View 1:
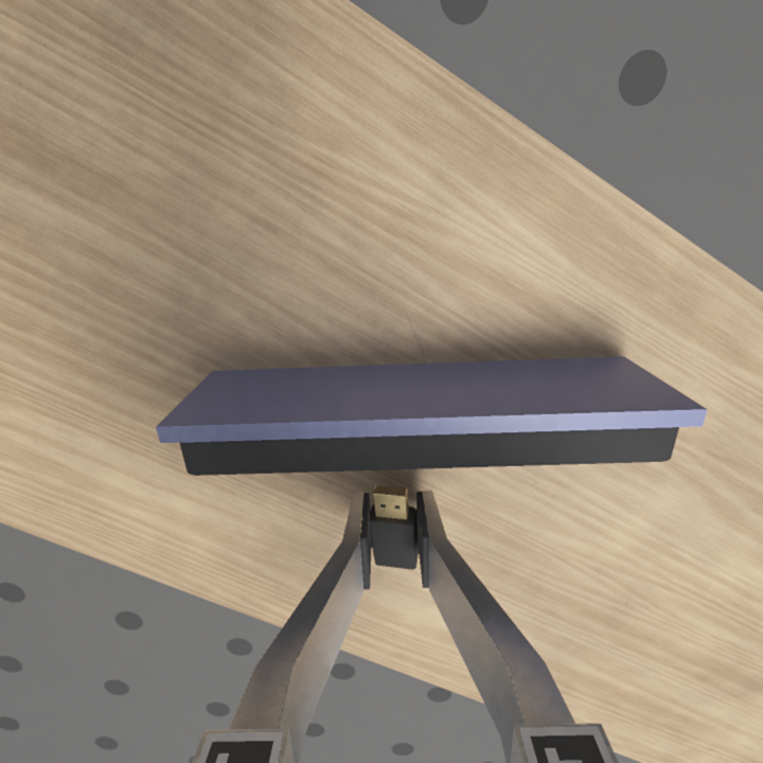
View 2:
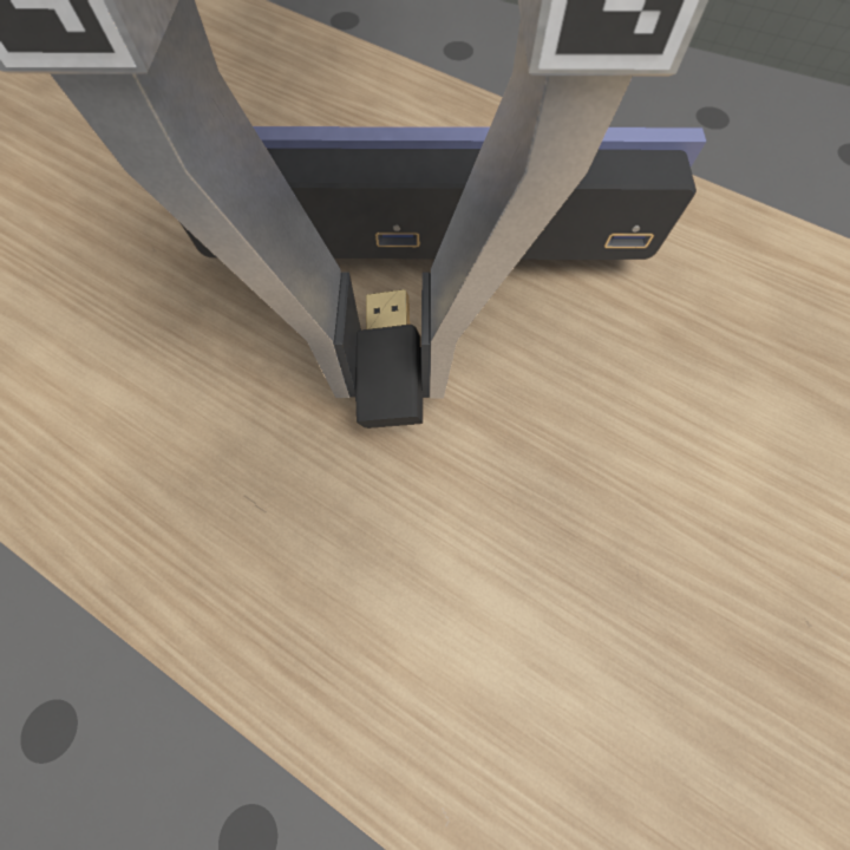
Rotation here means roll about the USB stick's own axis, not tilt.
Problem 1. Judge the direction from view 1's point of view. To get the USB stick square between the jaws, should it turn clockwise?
no
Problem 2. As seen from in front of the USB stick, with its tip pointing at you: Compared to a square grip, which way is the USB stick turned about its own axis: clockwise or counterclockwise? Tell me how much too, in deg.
clockwise, 11 deg
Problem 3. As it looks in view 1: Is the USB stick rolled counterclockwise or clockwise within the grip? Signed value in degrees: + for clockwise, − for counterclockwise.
11
